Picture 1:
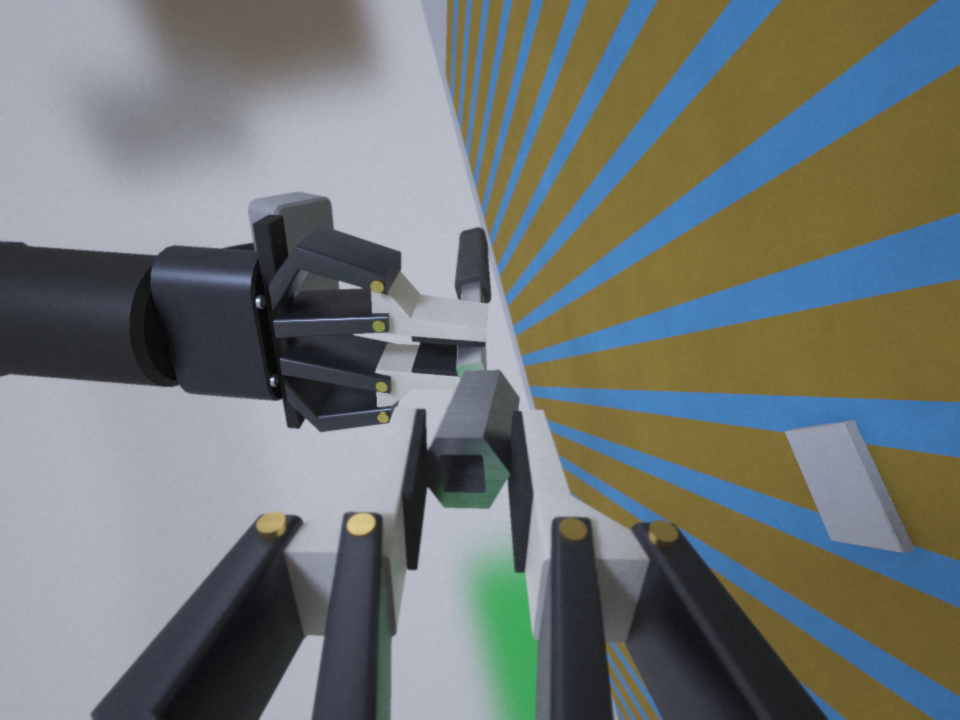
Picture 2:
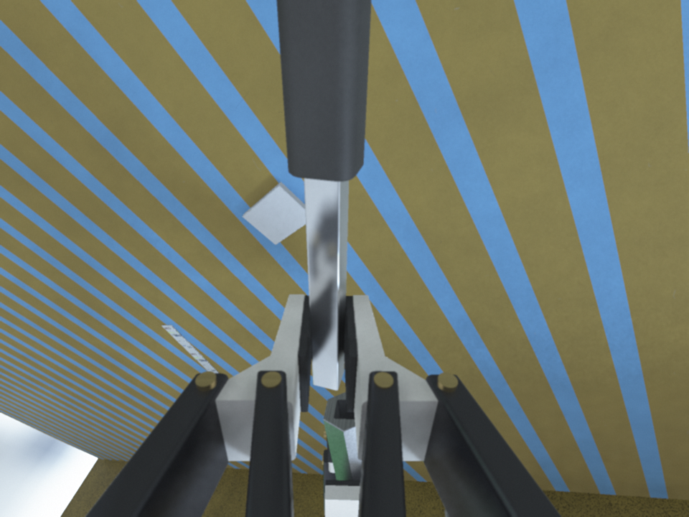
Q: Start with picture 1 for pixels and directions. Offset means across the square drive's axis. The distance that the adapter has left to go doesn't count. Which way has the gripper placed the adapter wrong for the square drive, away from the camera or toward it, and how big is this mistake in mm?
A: Toward the camera, 7 mm.
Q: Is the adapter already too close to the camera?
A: Yes
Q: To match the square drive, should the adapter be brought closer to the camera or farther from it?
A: Farther
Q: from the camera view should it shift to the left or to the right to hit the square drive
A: to the left
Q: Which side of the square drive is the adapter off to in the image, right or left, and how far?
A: Right, 4 mm
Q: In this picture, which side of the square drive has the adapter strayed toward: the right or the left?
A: It has strayed toward the right.
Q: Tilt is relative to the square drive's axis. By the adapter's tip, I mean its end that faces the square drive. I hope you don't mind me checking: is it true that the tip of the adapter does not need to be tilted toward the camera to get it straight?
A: No
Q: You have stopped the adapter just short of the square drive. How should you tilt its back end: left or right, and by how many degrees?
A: Right, 8°
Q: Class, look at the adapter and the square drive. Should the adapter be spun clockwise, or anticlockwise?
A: anticlockwise
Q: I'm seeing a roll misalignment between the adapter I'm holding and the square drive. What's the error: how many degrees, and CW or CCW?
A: 7° CW
